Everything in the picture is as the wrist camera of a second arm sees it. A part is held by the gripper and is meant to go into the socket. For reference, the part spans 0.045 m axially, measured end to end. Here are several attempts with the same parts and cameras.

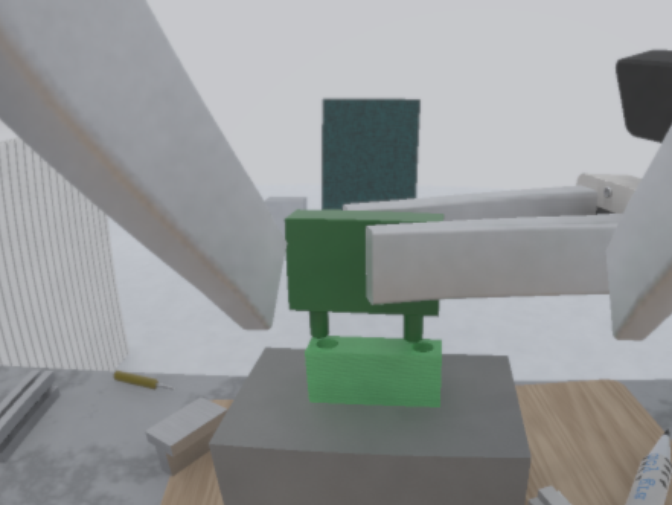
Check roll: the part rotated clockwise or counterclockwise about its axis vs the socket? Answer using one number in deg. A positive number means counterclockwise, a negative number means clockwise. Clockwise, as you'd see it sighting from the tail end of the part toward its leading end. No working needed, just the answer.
-1

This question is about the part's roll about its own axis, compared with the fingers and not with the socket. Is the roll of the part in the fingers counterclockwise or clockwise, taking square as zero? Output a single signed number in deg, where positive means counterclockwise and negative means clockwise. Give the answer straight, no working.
-23

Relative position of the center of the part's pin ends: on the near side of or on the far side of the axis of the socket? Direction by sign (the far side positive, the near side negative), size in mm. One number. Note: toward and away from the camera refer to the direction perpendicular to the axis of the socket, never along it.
4.9

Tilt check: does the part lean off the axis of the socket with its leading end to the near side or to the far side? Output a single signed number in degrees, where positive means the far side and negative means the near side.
-1

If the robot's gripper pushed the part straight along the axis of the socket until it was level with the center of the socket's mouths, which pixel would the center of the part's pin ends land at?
[366, 339]

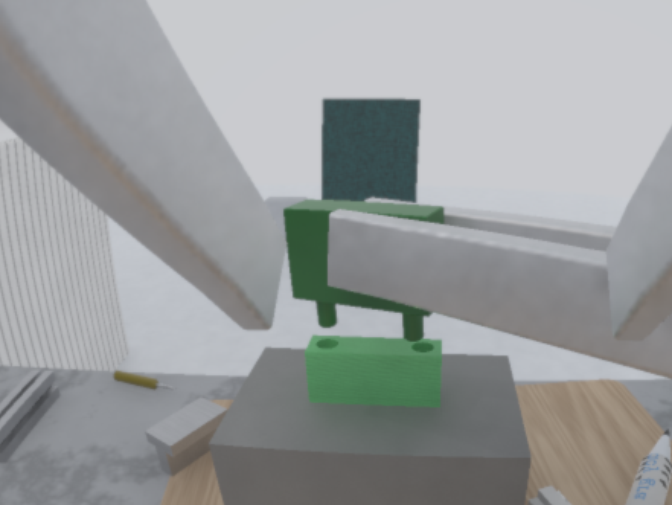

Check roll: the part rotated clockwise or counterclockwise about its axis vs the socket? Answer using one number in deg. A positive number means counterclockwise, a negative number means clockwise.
-21

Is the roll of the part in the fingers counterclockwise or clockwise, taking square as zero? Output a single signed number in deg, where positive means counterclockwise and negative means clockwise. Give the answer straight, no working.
-4

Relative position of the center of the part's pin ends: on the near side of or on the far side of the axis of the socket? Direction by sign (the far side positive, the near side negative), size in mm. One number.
1.5

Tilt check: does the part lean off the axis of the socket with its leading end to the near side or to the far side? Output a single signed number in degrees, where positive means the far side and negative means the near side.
1

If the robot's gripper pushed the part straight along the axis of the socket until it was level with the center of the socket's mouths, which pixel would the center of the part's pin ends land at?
[369, 343]

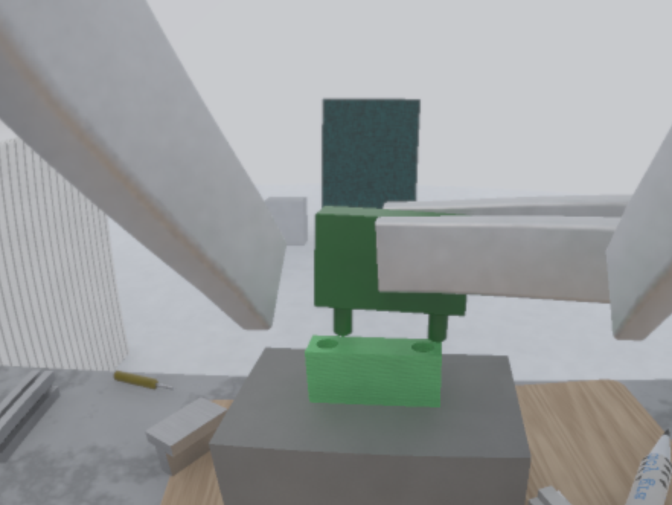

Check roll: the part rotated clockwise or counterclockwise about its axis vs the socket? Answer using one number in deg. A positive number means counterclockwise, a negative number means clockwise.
0

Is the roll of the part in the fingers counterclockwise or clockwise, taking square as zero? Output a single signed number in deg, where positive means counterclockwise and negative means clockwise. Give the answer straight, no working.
0

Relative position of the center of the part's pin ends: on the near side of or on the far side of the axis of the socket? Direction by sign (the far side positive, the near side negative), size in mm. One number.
4.7

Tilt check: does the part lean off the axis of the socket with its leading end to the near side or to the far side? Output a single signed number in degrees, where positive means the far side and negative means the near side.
-2

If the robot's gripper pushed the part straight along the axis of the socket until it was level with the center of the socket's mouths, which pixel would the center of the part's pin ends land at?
[389, 339]

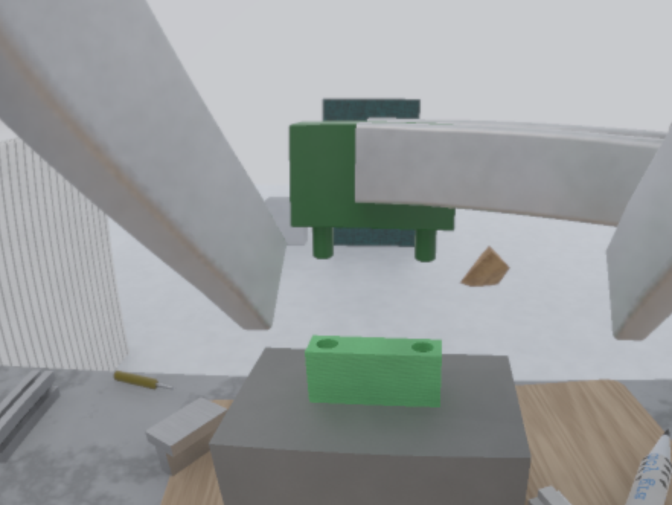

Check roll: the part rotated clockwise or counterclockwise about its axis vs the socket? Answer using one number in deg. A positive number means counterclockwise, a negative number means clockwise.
0

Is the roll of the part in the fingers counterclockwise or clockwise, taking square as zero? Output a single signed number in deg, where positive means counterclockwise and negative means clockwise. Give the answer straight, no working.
0

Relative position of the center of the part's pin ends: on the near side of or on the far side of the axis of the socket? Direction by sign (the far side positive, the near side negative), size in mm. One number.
0.0

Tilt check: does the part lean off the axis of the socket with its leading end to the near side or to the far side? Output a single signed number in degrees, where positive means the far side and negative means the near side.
0

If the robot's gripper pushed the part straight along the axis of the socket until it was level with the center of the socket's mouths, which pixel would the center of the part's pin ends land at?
[374, 345]

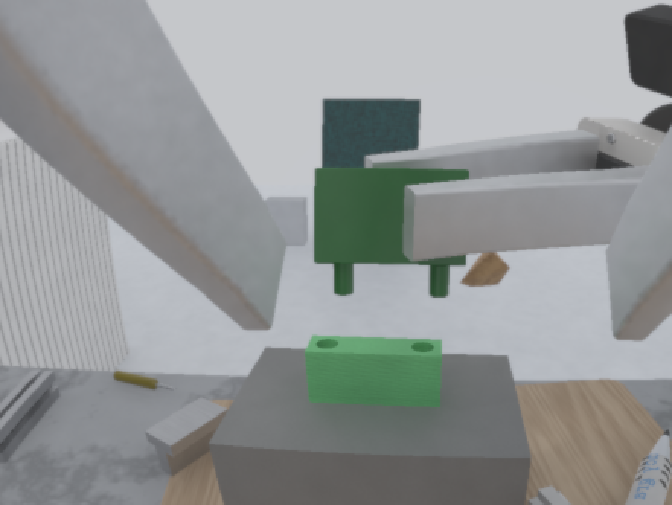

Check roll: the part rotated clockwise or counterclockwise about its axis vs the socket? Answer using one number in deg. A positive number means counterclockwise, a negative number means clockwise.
-1

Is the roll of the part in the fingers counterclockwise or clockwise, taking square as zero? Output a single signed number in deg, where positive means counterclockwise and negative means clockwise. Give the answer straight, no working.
-29

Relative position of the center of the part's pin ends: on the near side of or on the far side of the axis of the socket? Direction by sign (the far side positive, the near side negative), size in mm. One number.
8.0

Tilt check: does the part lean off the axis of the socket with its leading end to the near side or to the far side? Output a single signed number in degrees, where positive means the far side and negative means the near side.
-10

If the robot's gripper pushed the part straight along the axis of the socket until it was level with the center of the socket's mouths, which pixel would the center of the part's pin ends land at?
[390, 335]
